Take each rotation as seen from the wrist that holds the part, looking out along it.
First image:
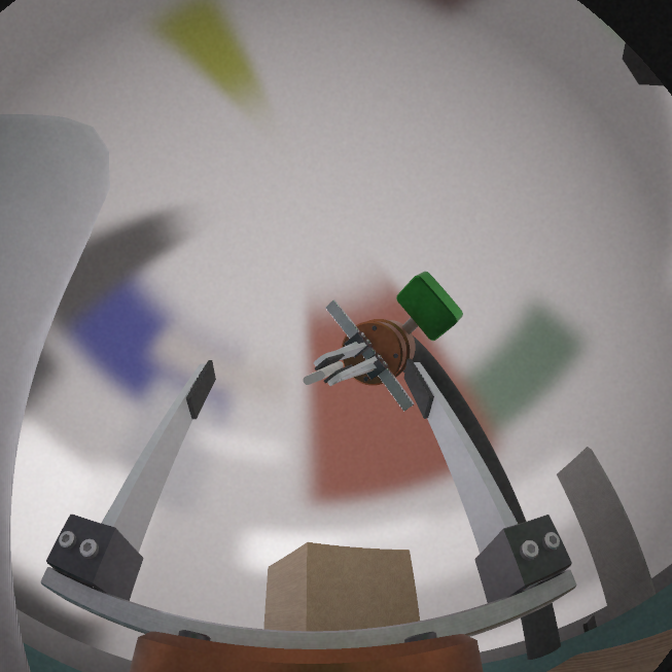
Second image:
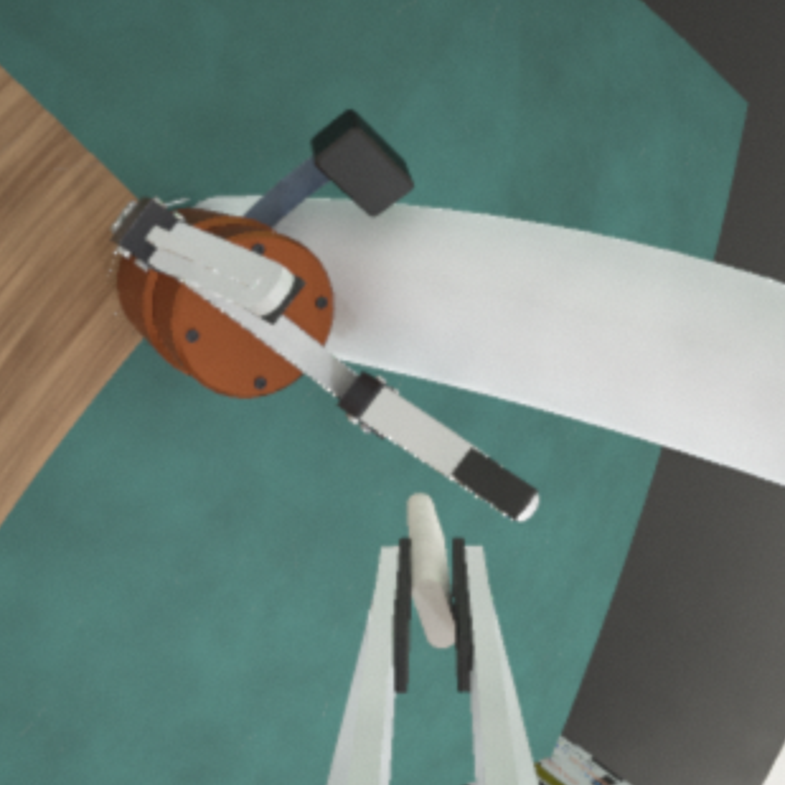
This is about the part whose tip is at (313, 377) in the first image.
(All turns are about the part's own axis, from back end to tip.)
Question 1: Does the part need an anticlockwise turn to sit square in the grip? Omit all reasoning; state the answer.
no

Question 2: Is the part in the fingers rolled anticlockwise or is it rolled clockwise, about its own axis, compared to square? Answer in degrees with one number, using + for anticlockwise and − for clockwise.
15.5

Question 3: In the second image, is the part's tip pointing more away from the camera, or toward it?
away
